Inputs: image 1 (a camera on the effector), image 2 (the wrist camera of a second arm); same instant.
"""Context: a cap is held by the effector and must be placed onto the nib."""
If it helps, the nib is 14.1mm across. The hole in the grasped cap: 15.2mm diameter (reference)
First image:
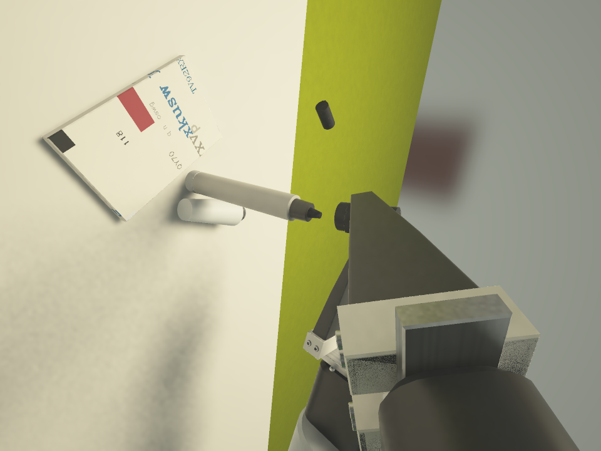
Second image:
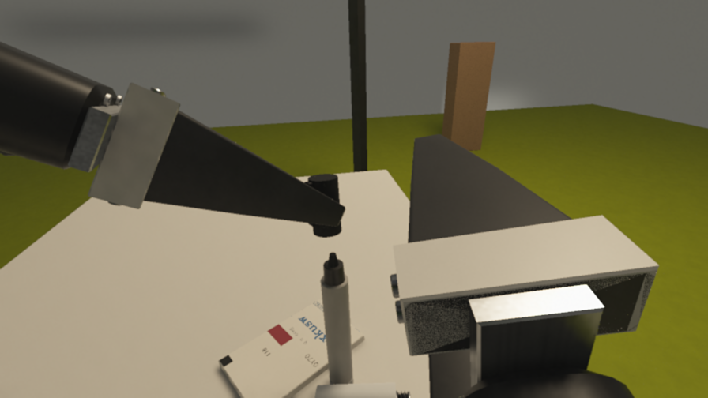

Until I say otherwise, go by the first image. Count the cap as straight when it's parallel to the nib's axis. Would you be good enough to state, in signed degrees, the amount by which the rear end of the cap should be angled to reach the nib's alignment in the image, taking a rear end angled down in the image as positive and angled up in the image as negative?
+7°
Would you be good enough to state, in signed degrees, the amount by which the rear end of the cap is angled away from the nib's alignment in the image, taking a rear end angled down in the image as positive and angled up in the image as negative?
-7°
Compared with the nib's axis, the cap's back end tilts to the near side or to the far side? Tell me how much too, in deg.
Near side, 3°
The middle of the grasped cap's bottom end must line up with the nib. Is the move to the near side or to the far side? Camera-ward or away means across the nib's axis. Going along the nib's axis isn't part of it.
Far side
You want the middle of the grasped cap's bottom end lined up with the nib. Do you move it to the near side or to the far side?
Far side
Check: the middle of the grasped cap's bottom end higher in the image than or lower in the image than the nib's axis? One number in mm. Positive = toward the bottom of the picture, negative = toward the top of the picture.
-3
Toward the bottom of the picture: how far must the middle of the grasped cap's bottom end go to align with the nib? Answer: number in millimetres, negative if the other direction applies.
3
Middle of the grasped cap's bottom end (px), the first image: (340, 216)
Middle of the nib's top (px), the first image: (320, 215)
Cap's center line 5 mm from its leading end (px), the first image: (347, 217)
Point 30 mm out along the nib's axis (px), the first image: (364, 227)
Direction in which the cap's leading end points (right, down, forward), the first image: [-0.85, -0.12, 0.51]
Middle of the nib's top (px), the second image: (332, 254)
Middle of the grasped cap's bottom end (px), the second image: (327, 231)
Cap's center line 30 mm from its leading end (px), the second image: (323, 184)
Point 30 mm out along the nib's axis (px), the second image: (329, 211)
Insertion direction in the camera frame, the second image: [0.02, 0.90, 0.45]
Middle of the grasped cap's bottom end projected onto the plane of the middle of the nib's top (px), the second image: (329, 251)
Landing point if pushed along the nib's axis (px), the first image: (319, 210)
